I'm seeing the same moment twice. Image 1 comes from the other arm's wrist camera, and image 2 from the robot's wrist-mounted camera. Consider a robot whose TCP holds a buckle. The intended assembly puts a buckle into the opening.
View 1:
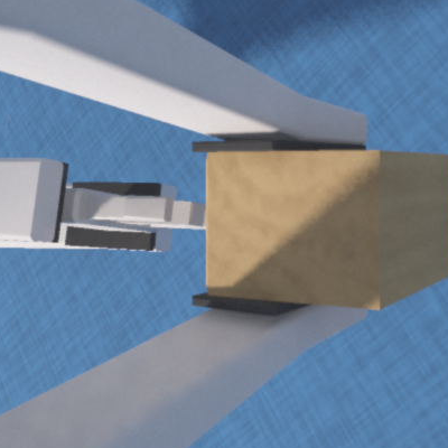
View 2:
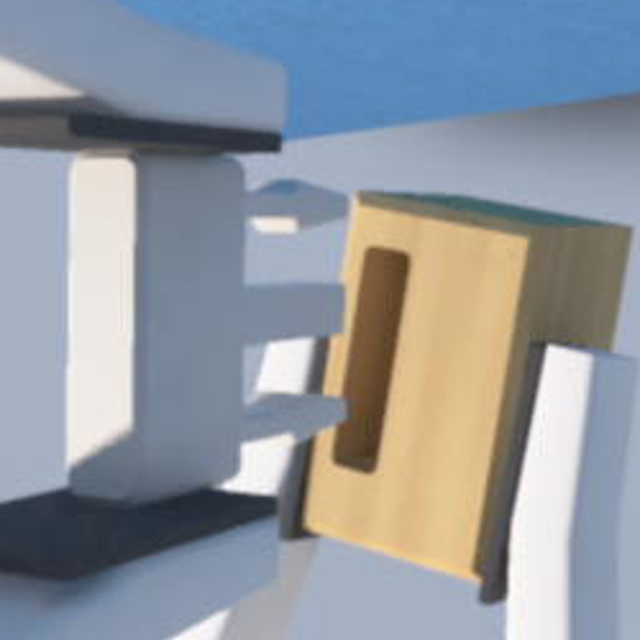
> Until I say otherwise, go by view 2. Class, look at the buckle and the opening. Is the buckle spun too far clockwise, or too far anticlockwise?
anticlockwise
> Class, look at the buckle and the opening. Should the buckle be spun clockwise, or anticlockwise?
clockwise
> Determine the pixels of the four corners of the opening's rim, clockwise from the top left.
(365, 243), (412, 253), (375, 477), (329, 463)
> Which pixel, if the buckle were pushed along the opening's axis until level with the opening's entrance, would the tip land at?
(420, 298)
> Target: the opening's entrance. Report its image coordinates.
(370, 360)
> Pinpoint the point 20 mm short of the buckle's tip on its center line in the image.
(236, 315)
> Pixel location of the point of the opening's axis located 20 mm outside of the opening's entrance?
(299, 371)
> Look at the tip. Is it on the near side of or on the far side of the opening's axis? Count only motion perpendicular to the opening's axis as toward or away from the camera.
Near side
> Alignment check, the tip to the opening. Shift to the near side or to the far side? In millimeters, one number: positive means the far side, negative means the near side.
8.6
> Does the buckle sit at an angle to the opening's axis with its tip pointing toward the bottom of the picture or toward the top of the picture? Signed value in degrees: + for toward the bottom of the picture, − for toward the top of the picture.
0
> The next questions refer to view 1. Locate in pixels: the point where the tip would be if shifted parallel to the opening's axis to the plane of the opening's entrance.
(290, 217)
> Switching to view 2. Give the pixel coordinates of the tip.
(324, 307)
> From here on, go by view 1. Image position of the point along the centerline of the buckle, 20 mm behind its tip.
(138, 212)
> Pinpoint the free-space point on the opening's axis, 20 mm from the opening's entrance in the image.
(198, 241)
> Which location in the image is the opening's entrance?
(269, 244)
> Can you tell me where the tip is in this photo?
(198, 214)
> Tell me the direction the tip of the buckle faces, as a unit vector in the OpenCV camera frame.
[0.92, 0.00, -0.40]
